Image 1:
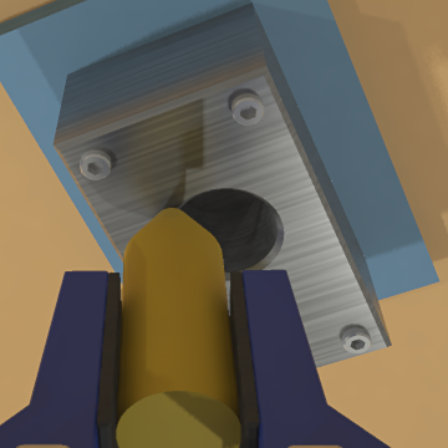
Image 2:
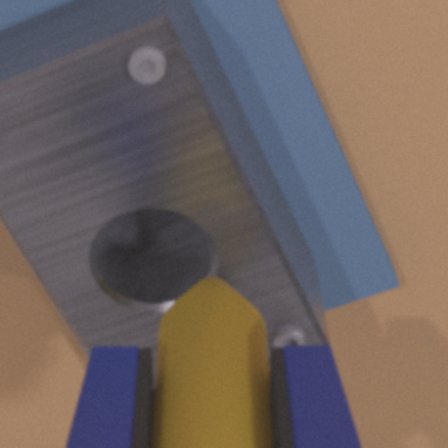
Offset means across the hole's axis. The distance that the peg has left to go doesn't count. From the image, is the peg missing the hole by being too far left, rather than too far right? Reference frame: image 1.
Yes
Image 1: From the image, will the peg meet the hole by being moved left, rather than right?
No
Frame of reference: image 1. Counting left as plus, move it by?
-9.1 mm
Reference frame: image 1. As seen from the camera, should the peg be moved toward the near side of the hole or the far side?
far
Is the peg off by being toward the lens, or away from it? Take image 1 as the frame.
Toward the lens, 5.1 mm.
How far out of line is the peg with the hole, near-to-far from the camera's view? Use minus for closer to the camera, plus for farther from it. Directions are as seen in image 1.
-5.1 mm
